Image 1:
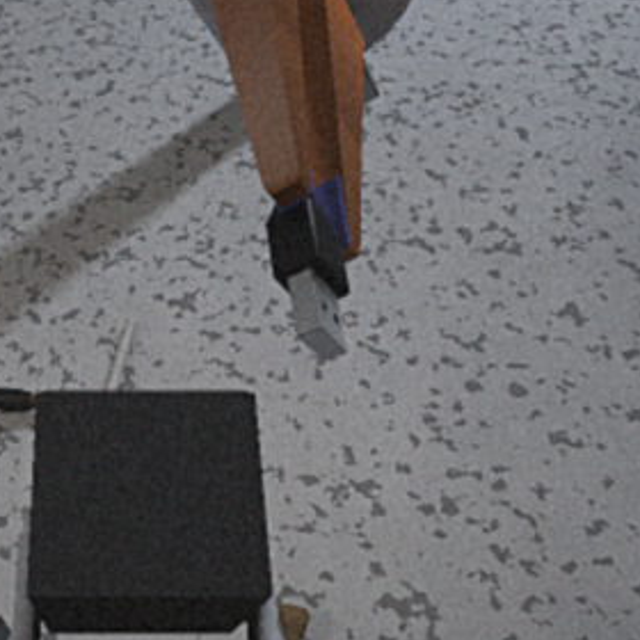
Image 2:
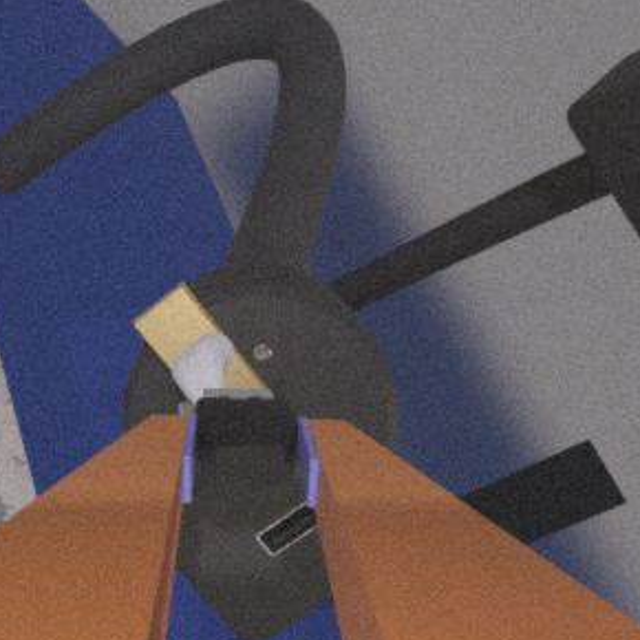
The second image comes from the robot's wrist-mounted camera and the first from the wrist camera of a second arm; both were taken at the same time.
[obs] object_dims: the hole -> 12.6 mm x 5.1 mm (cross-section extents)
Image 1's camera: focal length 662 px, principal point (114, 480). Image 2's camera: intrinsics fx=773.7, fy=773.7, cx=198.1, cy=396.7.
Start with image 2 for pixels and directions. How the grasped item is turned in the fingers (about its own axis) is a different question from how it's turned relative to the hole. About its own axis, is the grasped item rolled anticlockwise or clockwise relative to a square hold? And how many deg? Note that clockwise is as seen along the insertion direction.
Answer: 0°
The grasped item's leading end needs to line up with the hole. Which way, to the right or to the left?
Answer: Right
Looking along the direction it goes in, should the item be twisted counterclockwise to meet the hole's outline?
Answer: Yes.
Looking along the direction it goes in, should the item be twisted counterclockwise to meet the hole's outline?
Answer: Yes.
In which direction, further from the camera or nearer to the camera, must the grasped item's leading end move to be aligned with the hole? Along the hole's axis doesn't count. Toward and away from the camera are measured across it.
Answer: Further
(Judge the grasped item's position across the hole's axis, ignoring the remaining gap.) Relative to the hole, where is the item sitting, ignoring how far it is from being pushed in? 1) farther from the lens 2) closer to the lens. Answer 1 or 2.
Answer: 2
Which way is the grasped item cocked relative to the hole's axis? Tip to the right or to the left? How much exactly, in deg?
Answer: Left, 3°
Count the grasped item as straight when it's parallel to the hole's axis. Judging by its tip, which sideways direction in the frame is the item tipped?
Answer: Left
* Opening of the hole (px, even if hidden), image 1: (146, 421)
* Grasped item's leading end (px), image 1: (322, 345)
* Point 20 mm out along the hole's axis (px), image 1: (145, 328)
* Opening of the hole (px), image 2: (290, 528)
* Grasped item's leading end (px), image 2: (236, 400)
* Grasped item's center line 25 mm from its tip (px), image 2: (247, 452)
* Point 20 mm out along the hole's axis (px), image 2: (298, 580)
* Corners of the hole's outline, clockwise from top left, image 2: (257, 536), (308, 501), (323, 520), (272, 554)
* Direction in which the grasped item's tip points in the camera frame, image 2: [-0.02, -0.31, 0.95]
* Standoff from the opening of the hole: 9.7 mm
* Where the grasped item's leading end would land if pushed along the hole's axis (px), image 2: (236, 384)
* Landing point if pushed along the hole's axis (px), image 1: (329, 395)
